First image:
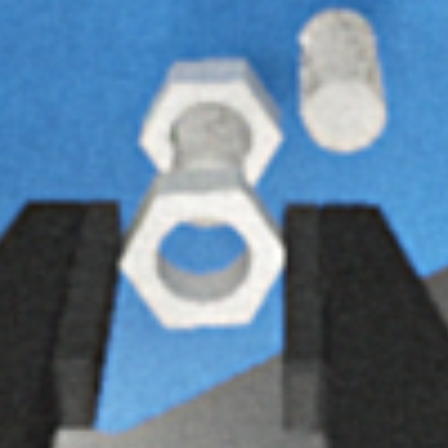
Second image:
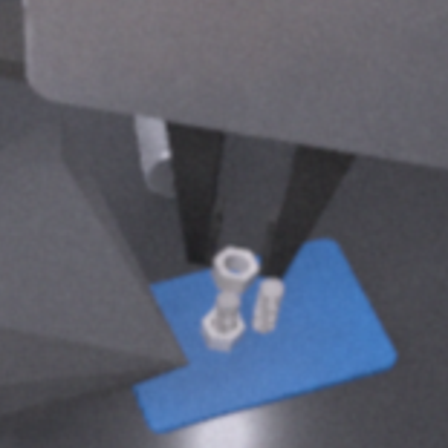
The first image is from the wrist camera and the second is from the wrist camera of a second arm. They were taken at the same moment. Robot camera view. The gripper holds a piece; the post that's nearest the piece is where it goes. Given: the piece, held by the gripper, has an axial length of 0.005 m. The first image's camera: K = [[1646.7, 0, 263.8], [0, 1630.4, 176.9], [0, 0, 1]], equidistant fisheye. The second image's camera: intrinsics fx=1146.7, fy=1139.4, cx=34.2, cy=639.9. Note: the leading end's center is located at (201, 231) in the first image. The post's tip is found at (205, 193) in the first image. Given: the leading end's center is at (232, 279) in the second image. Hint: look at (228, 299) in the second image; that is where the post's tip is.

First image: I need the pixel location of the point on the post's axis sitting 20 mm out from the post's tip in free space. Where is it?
(193, 335)

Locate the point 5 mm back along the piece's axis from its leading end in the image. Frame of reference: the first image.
(203, 260)

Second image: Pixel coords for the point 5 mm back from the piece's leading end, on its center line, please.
(236, 264)

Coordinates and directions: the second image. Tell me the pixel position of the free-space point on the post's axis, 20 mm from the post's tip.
(238, 244)

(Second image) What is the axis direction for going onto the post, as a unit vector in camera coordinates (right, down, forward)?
[0.03, 0.39, 0.92]

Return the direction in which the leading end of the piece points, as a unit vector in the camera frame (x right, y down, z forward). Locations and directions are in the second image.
[-0.06, 0.46, 0.89]

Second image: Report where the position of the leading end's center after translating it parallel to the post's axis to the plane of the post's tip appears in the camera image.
(228, 298)

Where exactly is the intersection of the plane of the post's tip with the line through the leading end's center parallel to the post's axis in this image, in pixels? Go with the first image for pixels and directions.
(205, 186)

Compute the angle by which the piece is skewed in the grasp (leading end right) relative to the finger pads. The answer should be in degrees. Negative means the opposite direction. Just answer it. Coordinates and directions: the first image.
-4

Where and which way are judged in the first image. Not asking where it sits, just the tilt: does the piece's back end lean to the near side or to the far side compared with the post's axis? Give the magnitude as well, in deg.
6° to the near side
